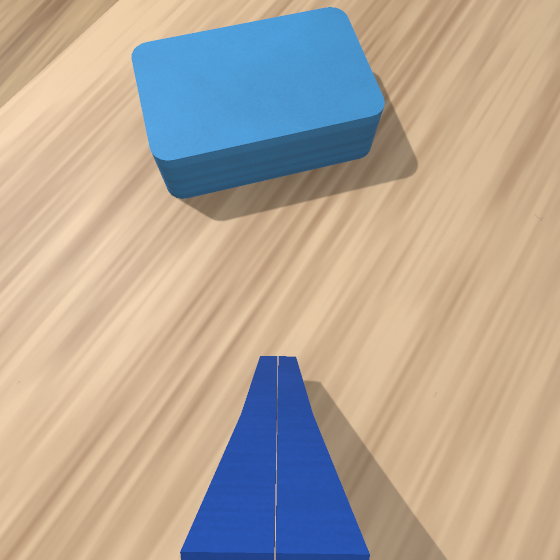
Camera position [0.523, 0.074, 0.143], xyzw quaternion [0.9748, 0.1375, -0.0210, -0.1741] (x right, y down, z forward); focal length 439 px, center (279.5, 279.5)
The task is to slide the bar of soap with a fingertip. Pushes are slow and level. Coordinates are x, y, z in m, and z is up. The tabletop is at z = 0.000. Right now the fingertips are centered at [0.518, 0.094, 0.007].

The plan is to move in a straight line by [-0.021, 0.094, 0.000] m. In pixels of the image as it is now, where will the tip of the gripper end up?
[292, 117]

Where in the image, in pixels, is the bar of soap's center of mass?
[256, 102]

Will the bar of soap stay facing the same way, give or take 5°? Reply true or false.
false

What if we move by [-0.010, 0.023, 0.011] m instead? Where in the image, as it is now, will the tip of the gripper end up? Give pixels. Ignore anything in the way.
[266, 284]

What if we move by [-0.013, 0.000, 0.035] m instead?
[224, 334]

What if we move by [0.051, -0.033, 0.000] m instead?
[425, 545]

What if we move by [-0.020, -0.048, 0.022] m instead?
[133, 542]
